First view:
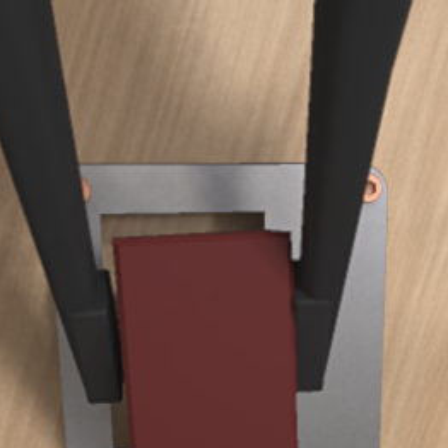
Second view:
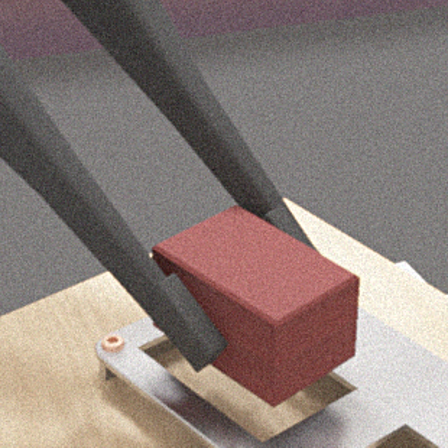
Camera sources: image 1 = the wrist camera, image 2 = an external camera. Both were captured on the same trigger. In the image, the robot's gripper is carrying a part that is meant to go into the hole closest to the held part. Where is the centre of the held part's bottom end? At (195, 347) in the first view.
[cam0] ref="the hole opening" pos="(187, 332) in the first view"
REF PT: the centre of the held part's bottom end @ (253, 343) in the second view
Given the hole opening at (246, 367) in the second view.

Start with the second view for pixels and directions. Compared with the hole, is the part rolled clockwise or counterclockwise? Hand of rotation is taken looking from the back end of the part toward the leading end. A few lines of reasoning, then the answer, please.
Across its leading end, its midline runs from (213, 367) to (290, 321)
Matched to the hole, that would run from (212, 366) to (291, 322)
So it's rolled about 2° counterclockwise
Answer: Counterclockwise
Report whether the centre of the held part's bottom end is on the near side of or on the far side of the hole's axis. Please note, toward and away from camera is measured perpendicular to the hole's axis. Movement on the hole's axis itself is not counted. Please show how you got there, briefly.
Leading end at (253, 343), hole at (246, 367)
Gap along the axis ≈ 8.9 mm
Pushed straight in, it lands at (251, 370)
Its miss has a component of 2.4 px to the near side
Scale that way ≈ 2.24 px/mm
Offset = 2.4 / 2.24 = 1.1 mm
Answer: Near side
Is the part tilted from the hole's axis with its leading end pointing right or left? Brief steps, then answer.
Leading end at (253, 343)
20 mm back along its center line: (254, 282)
If it were straight, that would be at (257, 281)
The difference has a component of 3.0 px left
At about 3.81 px/mm, that's 3.0 / 3.81 = 0.8 mm
Its back end leans asin(0.8 / 20) = 2° that way, so its leading end points right
Answer: Right
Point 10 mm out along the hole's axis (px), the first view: (194, 339)
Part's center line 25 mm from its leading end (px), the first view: (210, 369)
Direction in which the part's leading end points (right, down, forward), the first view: [-0.15, -0.24, 0.96]
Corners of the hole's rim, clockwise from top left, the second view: (136, 347), (232, 302), (358, 388), (262, 442)
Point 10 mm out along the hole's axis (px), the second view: (248, 337)
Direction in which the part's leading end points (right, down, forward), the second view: [-0.04, 0.88, 0.48]
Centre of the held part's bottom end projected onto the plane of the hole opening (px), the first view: (188, 340)
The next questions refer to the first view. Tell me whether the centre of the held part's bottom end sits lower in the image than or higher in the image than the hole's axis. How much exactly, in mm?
Lower, 1.7 mm
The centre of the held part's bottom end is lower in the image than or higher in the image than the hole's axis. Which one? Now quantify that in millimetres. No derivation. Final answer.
Lower, 1.7 mm
